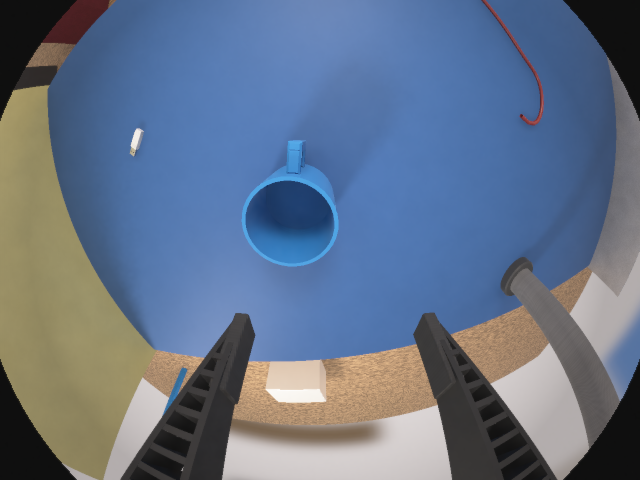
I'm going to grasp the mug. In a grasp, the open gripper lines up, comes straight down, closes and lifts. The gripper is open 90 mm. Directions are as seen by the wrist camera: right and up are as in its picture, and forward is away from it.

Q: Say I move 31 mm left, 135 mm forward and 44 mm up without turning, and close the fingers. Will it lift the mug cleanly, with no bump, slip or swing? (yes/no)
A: no

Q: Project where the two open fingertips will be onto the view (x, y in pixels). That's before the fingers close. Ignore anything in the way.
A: (261, 241) and (340, 242)
